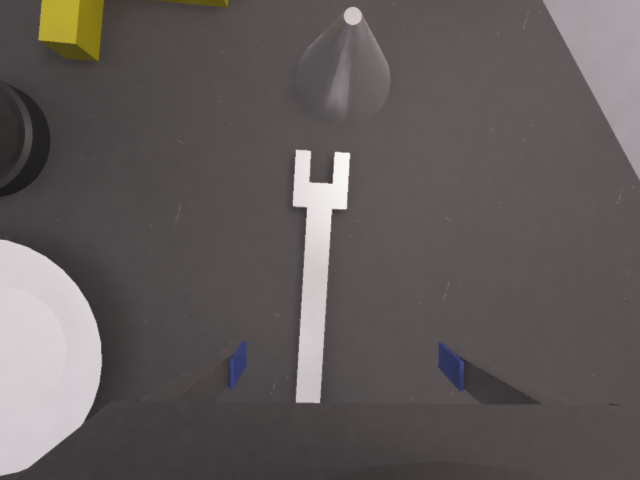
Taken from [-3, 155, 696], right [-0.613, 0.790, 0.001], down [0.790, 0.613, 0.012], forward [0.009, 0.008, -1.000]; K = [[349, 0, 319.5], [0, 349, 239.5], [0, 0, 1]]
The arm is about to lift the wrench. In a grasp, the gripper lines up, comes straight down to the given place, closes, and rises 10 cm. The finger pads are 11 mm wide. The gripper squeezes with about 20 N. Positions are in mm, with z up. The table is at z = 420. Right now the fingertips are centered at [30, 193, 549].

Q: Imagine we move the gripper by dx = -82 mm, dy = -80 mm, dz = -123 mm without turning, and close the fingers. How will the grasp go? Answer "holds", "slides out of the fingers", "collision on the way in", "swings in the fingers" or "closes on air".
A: swings in the fingers

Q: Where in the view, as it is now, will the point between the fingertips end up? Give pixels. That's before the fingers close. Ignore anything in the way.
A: [316, 153]

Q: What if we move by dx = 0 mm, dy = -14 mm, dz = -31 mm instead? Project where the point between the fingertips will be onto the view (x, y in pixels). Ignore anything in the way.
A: [316, 316]

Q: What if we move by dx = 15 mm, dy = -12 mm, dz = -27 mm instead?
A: [302, 344]

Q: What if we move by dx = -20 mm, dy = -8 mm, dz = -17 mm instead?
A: [352, 298]

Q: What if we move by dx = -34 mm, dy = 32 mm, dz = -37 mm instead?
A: [425, 316]

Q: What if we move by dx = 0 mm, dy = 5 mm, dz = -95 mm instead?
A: [339, 312]

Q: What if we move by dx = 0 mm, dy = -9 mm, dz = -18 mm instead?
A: [324, 329]

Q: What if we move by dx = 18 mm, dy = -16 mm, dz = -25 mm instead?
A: [291, 346]

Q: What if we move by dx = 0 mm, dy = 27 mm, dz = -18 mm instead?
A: [385, 376]
